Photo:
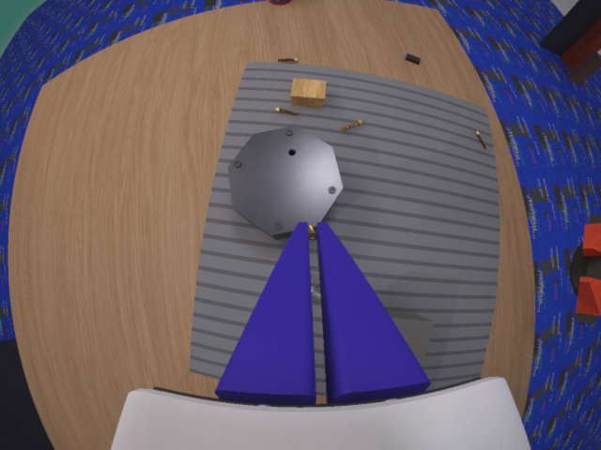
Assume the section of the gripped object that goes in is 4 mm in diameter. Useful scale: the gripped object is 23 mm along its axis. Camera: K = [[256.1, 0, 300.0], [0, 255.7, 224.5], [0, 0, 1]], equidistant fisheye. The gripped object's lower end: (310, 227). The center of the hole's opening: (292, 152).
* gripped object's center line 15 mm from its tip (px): (311, 233)
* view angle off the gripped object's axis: 14 deg
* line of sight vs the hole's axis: 25 deg
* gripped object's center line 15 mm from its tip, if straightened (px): (311, 224)
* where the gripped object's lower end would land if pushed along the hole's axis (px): (310, 228)
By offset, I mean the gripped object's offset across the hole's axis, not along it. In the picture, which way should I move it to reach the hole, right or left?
left
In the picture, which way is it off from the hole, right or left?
right
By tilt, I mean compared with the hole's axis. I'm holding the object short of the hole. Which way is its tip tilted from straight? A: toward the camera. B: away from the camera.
B
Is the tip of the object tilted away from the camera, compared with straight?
Yes
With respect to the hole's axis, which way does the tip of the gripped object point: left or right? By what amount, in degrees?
1 deg left
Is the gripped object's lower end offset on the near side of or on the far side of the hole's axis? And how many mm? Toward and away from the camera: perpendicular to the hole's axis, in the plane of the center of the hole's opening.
60 mm to the near side
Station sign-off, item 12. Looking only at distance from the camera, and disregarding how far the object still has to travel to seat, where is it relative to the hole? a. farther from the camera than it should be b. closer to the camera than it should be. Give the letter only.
b
